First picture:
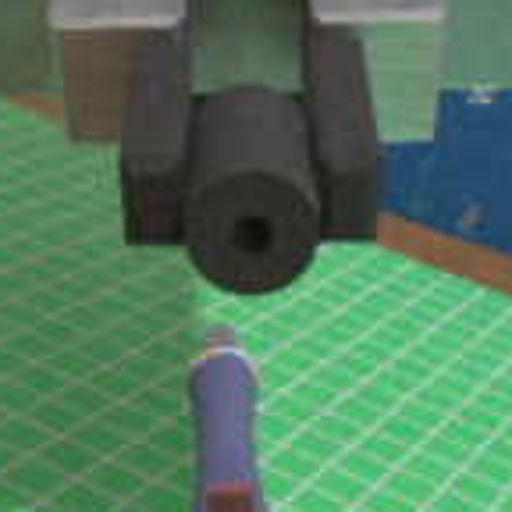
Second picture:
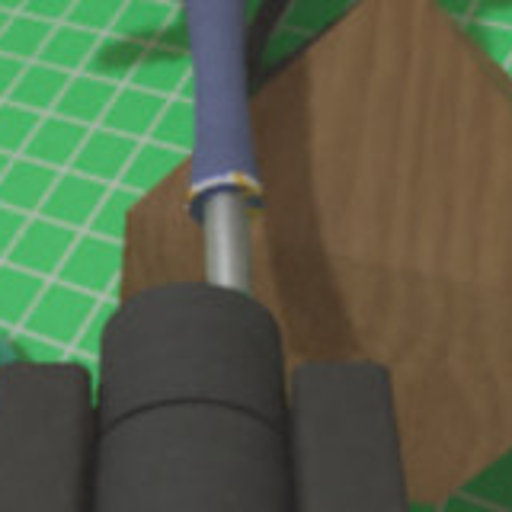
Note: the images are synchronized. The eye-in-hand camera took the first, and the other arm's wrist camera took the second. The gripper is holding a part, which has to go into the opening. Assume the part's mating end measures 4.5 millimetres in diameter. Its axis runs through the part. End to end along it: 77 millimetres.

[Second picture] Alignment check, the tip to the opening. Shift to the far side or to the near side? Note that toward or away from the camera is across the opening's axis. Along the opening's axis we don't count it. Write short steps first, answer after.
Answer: The second picture: tip at (231, 299), opening at (191, 346)
The first picture: tip at (220, 341), opening at (252, 236)
Let g be the gap along the axis, d the offset away from the second picture's camera, and s the offset to the right in the second picture
s ≈ 3.8 mm
In the second picture it looks 4.7 mm out along the axis: 0.74 g - 0.67 d + 0.02 s = 4.7
In the first picture it looks 11.4 mm out along the axis: 0.48 g + 0.87 d - 0.05 s = 11.4
Solving: g = 12.2 mm, d = 6.6 mm
Final answer: Near side
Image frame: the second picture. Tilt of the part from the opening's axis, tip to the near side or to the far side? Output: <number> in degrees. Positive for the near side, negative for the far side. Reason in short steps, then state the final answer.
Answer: Tip at (231, 299)
30 mm back along its center line: (219, 74)
If it were straight, that would be at (224, 112)
The difference has a component of 41.2 px to the near side
At about 7.36 px/mm, that's 41.2 / 7.36 = 5.6 mm
Its tail end leans asin(5.6 / 30) = 11° that way, so its tip points to the far side
Final answer: -11
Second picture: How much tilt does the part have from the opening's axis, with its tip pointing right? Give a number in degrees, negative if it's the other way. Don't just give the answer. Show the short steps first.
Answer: Tip at (231, 299)
30 mm back along its center line: (219, 74)
If it were straight, that would be at (224, 112)
The difference has a component of 4.5 px left
At about 8.82 px/mm, that's 4.5 / 8.82 = 0.5 mm
Its tail end leans asin(0.5 / 30) = 1° that way, so its tip points right
Final answer: +1
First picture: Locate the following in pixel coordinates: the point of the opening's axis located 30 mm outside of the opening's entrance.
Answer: (257, 384)
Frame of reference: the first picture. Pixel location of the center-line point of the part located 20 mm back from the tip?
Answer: (224, 417)
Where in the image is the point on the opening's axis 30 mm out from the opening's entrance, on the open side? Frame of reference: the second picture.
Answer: (190, 133)
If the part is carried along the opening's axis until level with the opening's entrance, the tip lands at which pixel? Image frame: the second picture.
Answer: (234, 393)
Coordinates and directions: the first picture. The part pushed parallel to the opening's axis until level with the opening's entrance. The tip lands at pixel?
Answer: (220, 285)
